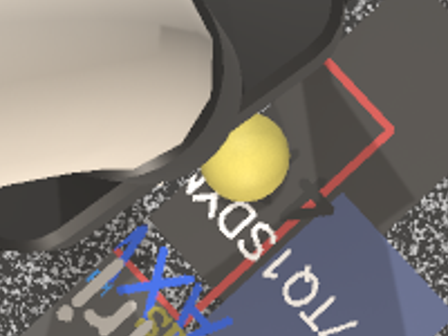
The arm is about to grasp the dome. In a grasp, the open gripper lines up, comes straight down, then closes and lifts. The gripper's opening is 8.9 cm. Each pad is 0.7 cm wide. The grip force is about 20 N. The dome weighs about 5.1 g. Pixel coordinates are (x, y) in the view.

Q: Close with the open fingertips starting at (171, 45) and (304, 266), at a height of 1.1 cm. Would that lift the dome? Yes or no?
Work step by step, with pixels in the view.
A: Way in: clear.
The fingers overlap it by 0.5 cm from their tips.
They meet a corner or a slope.
That's too steep for friction to hold.
Answer: No
